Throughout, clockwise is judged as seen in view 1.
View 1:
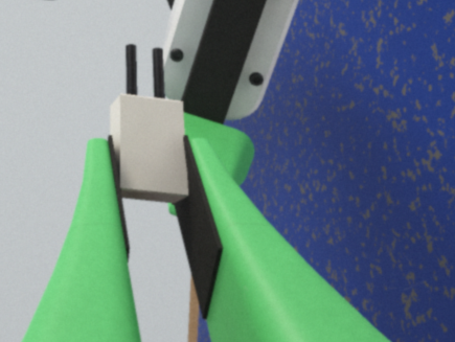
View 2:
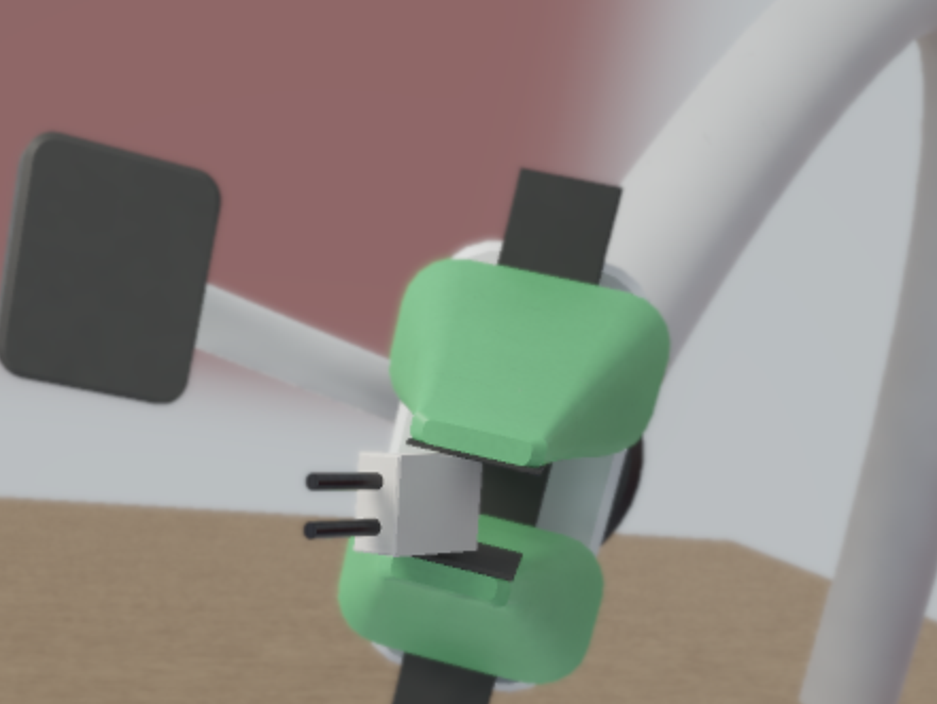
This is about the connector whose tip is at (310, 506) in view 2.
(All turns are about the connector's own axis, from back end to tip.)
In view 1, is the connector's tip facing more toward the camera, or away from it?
Away
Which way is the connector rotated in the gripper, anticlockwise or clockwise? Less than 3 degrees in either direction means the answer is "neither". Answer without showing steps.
Clockwise
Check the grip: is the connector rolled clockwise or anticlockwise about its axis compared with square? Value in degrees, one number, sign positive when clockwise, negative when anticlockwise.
9
